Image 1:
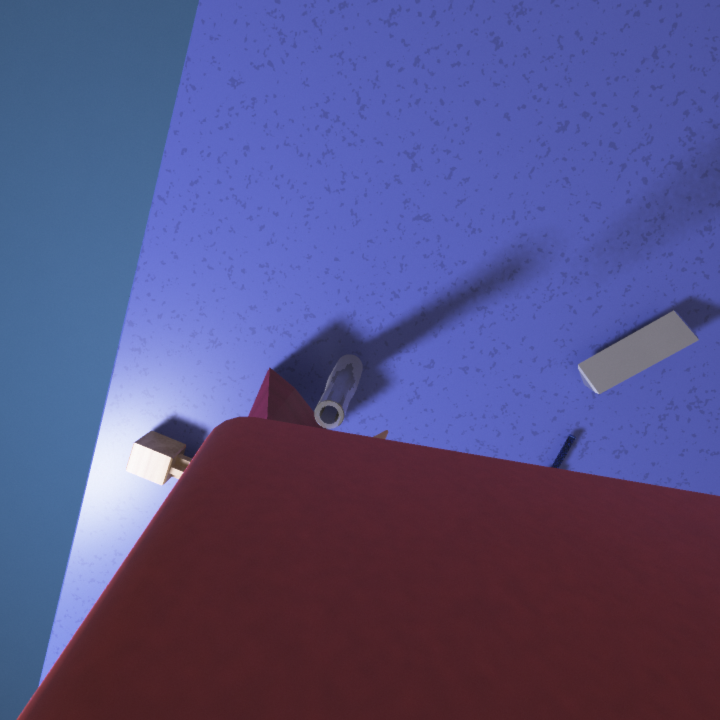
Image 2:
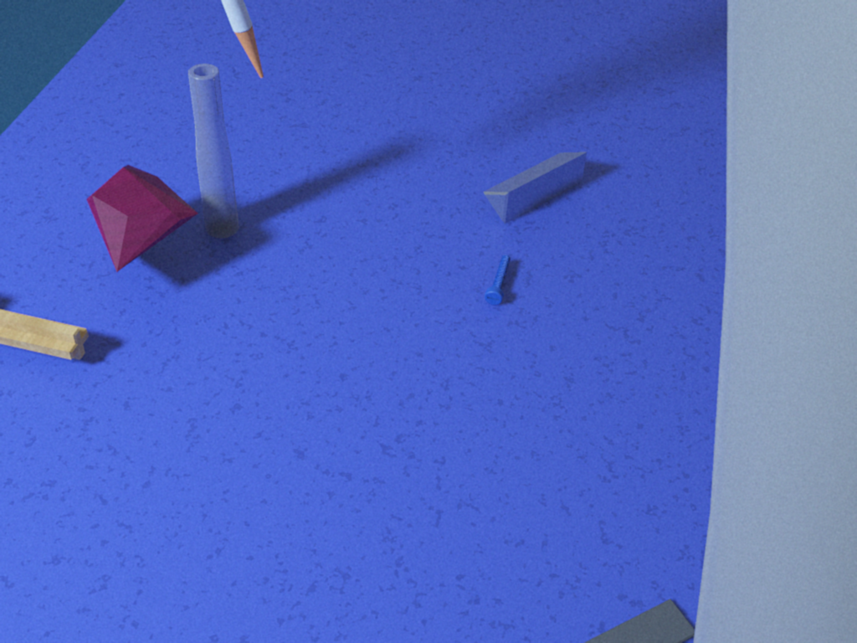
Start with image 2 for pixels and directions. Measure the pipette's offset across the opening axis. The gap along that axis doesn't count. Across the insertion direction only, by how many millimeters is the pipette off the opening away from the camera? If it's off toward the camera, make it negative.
-9.1 mm
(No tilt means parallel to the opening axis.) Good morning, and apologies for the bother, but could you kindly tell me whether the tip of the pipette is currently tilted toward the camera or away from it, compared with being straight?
Toward
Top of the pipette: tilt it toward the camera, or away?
Toward
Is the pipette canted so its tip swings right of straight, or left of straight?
Right
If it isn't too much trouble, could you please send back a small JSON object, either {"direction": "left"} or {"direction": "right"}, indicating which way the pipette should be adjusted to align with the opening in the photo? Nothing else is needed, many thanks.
{"direction": "left"}
